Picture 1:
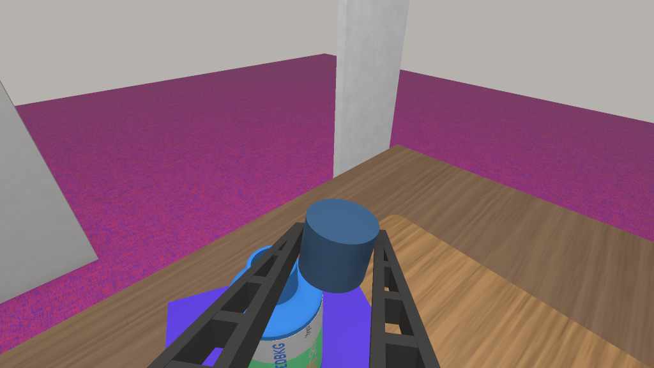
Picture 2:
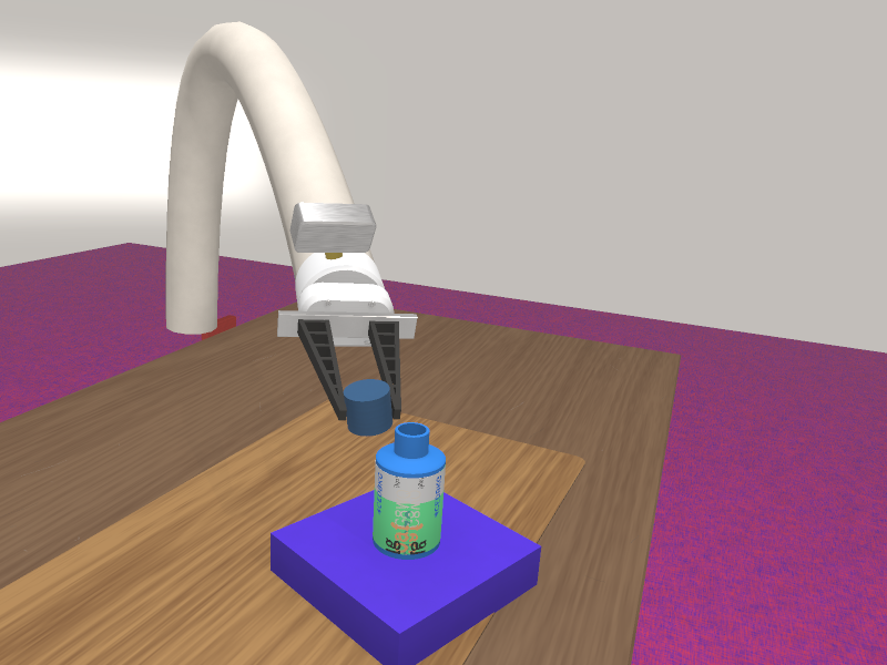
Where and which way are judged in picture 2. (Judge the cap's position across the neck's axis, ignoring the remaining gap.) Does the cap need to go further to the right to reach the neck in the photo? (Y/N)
Y

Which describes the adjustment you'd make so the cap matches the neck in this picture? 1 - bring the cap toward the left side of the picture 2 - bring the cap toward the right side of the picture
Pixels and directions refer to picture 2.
2

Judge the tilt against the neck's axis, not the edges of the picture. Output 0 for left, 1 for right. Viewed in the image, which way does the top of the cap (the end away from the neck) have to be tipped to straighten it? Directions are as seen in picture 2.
1

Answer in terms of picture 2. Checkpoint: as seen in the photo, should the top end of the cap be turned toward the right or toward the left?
right

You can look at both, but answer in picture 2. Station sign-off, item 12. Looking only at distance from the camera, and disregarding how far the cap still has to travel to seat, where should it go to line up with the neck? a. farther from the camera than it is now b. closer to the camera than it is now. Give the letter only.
a

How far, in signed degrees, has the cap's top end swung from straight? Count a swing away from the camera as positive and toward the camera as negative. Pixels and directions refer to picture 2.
-6.8°
